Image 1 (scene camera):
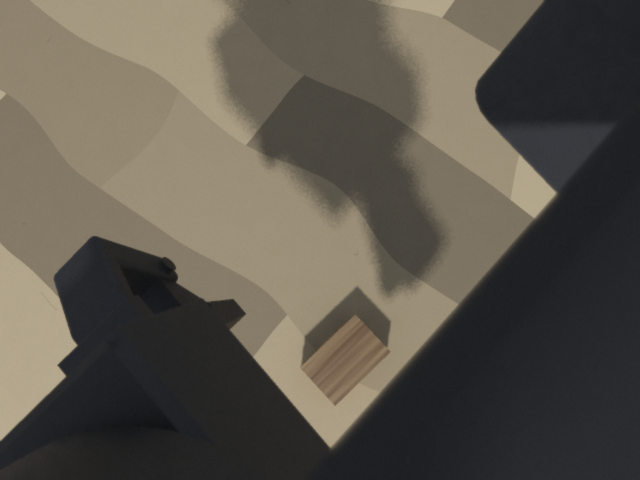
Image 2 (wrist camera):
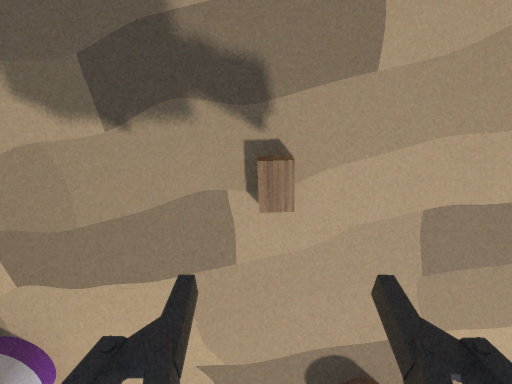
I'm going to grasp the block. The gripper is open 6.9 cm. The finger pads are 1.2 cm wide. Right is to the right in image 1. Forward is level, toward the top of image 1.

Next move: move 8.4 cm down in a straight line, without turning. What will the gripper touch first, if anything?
The table
